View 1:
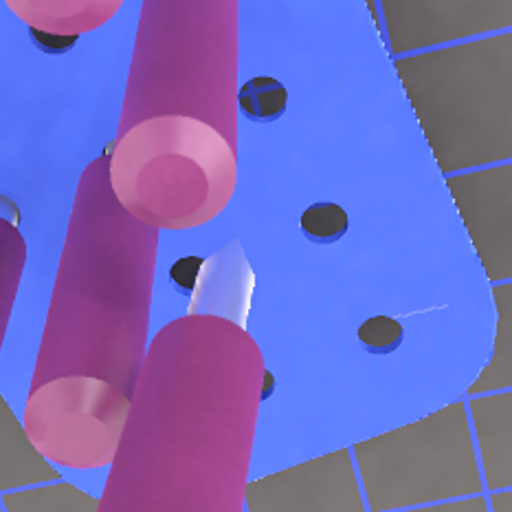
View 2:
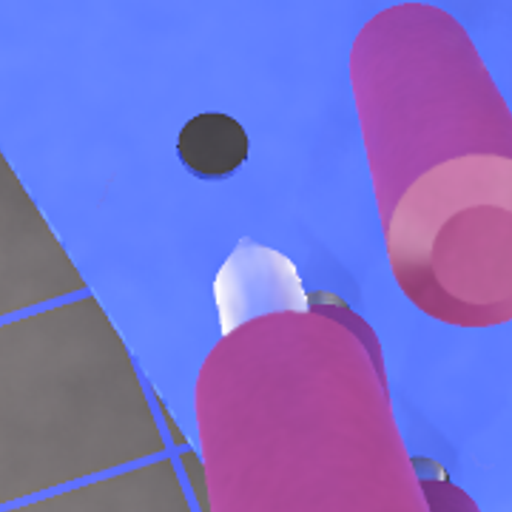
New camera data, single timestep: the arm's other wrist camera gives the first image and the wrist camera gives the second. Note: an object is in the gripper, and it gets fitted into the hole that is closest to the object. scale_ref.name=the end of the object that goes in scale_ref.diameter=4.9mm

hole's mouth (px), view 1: (262, 99)
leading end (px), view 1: (234, 241)
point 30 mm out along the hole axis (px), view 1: (266, 233)
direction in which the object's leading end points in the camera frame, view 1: [0.12, -0.44, 0.89]
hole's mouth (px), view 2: (213, 146)
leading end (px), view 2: (245, 243)
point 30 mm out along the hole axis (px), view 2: (200, 275)
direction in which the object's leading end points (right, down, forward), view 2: [-0.19, -0.34, 0.92]
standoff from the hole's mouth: 29 mm
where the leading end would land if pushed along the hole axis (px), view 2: (248, 125)
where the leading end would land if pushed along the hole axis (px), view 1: (236, 112)

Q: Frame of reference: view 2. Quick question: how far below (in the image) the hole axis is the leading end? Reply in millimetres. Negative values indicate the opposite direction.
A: -2

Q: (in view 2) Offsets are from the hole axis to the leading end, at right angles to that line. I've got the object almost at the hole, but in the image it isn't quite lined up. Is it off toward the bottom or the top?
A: top

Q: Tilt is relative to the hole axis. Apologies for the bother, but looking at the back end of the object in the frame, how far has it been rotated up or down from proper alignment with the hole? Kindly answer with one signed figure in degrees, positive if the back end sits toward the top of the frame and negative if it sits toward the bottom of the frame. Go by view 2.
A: -3°

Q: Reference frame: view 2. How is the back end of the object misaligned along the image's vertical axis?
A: Tilted down

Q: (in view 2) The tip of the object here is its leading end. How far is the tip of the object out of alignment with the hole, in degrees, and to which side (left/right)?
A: 6 degrees, left

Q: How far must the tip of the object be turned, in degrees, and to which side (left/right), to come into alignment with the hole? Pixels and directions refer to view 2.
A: 6 degrees, right

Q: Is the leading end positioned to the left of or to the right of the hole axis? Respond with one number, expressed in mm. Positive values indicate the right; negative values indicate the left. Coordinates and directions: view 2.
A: 3

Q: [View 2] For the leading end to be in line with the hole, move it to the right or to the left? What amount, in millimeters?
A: 3 mm left

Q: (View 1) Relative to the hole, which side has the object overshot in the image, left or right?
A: Left
